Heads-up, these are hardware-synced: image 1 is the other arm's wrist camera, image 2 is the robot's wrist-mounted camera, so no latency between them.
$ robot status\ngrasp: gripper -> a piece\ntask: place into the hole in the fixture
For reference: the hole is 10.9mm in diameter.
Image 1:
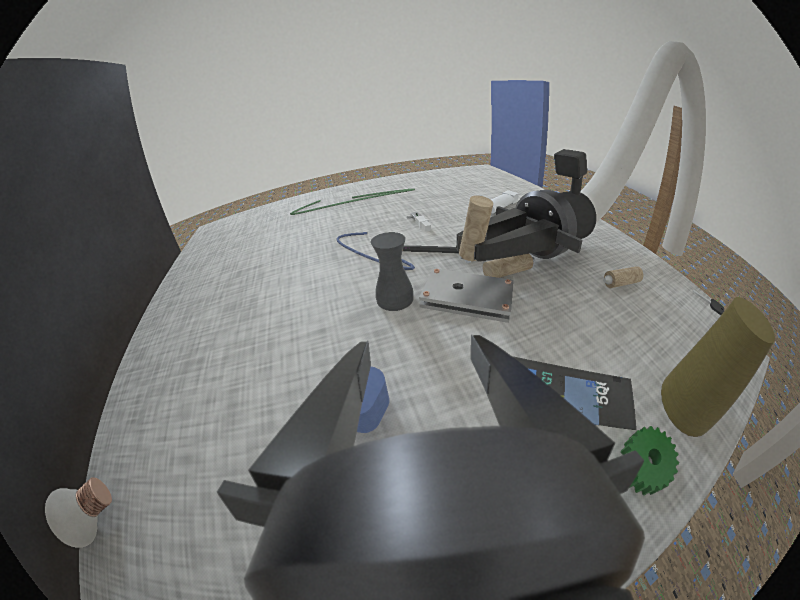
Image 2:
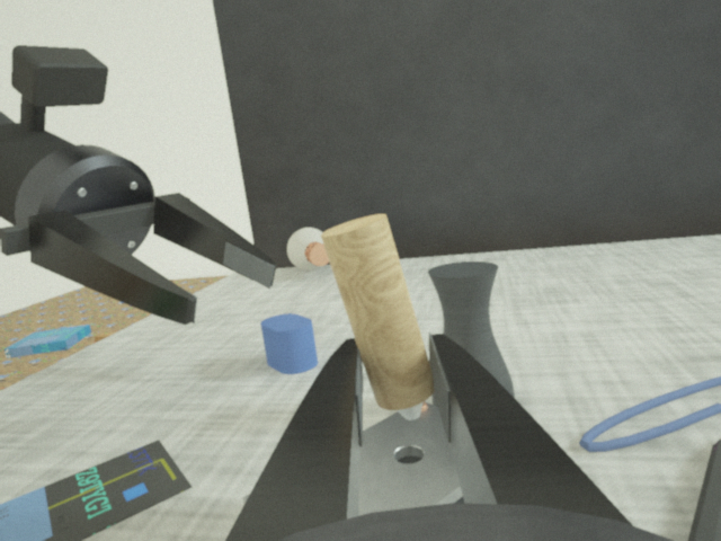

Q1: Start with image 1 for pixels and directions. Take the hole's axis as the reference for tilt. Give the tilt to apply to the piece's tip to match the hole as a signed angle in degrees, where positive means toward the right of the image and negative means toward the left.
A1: +8°
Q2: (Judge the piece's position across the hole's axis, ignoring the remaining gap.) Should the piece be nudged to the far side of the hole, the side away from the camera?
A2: No
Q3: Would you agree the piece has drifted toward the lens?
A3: No
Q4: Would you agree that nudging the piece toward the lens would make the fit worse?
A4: No
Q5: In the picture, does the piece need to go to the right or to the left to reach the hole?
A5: It needs to go to the left.
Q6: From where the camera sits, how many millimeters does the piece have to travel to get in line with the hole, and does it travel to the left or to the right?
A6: 7.9 mm, to the left
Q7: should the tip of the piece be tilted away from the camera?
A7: no
